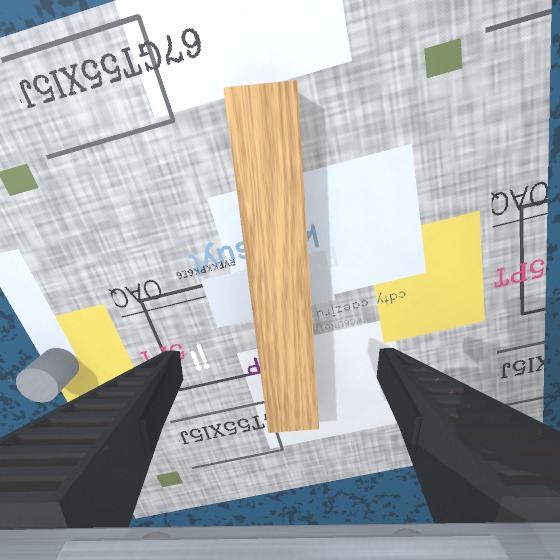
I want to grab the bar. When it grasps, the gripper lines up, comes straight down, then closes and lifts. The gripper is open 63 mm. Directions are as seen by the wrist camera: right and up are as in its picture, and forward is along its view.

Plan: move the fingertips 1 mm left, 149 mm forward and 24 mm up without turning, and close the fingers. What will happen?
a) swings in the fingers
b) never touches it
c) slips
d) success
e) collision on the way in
d
